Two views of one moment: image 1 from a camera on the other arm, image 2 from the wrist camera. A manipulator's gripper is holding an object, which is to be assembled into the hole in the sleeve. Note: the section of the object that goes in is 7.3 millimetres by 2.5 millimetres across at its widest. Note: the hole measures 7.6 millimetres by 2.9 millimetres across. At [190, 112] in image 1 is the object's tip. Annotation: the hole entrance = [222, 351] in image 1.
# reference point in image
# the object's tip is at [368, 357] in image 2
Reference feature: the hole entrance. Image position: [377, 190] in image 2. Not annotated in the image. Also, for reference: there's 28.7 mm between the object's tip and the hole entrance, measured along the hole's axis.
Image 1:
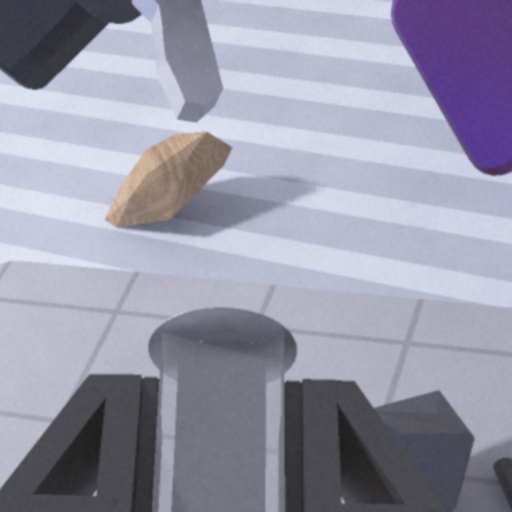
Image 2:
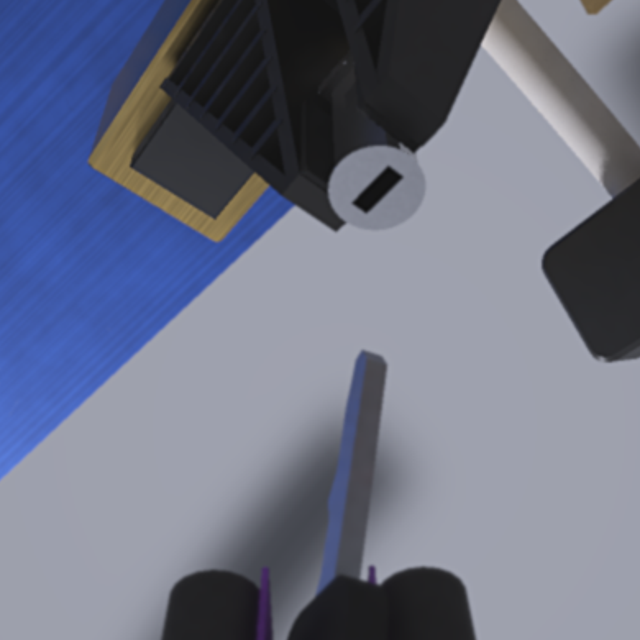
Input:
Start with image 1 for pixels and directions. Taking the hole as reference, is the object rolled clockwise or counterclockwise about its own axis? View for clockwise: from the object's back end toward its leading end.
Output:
Counterclockwise
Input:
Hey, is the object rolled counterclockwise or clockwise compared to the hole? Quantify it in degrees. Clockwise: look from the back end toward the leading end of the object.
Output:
Counterclockwise, 21 degrees
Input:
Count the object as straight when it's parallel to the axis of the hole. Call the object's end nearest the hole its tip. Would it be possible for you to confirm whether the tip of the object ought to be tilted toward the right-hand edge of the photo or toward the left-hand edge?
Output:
It ought to be tilted toward the left-hand edge.
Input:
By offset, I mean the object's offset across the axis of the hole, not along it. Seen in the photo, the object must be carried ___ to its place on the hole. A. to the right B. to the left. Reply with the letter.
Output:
A
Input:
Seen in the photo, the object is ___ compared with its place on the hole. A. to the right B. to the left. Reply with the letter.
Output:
B
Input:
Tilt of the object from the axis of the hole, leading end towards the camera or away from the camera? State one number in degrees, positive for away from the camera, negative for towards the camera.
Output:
-3
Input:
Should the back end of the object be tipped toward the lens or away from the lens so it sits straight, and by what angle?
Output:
Toward the lens, 3°
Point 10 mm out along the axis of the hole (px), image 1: [224, 261]
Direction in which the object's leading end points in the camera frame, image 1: [0.16, 0.80, -0.58]
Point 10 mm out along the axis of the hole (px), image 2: [381, 235]
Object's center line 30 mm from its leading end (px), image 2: [332, 606]
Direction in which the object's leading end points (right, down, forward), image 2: [0.13, -0.84, 0.53]
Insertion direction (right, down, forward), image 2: [-0.03, -0.78, 0.63]
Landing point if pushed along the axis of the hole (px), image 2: [358, 208]
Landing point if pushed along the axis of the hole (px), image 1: [179, 349]
